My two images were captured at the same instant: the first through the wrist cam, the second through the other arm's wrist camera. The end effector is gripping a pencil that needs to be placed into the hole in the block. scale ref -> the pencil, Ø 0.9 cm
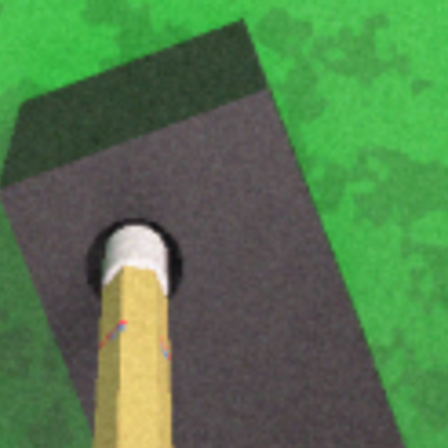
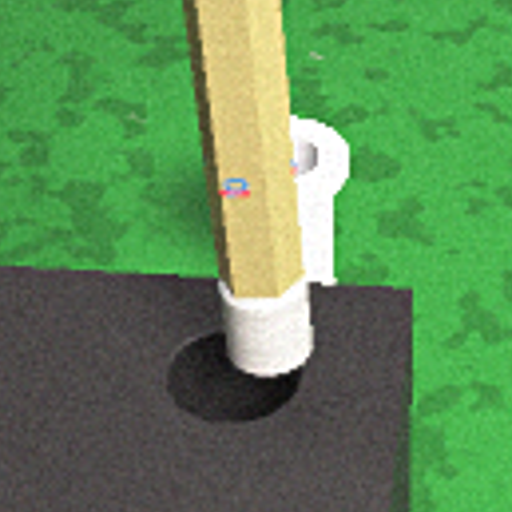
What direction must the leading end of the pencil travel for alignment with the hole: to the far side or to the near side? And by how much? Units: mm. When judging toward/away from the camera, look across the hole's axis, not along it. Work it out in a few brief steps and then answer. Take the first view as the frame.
The first view: leading end at (135, 251), hole at (134, 267)
The second view: leading end at (270, 352), hole at (233, 373)
Let g be the gap along the axis, d the offset away from the first view's camera, and s the offset to the right in the first view
s ≈ 0.1 mm
In the first view it looks -2.1 mm out along the axis: 0.45 g + 0.89 d = -2.1
In the second view it looks 1.8 mm out along the axis: 0.71 g + 0.38 d - 0.59 s = 1.8
Solving: g = 5.3 mm, d = -5.1 mm
Answer: 5.1 mm to the far side

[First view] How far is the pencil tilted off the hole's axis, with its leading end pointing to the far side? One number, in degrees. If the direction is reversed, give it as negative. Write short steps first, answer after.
Leading end at (135, 251)
30 mm back along its center line: (133, 382)
If it were straight, that would be at (135, 370)
The difference has a component of 12.4 px to the far side
At about 8.02 px/mm, that's 12.4 / 8.02 = 1.5 mm
Its back end leans asin(1.5 / 30) = 3° that way, so its leading end points to the near side
Answer: -3

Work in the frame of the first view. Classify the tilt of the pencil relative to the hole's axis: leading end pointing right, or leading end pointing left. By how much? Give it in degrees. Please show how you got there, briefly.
Leading end at (135, 251)
30 mm back along its center line: (133, 382)
If it were straight, that would be at (135, 370)
The difference has a component of 1.8 px left
At about 8.18 px/mm, that's 1.8 / 8.18 = 0.2 mm
Its back end leans asin(0.2 / 30) = 0° that way
Answer: 0 degrees
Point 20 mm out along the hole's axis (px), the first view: (134, 340)
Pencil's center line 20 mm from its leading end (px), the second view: (253, 203)
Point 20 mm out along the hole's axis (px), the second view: (222, 233)
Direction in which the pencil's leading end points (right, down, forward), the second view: [0.11, 0.76, 0.65]
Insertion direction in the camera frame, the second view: [0.07, 0.74, 0.67]
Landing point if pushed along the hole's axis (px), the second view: (272, 387)
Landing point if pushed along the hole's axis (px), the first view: (135, 235)

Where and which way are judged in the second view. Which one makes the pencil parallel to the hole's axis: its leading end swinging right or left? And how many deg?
2 degrees left

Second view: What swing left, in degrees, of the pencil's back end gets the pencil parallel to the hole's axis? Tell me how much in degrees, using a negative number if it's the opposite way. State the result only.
-2
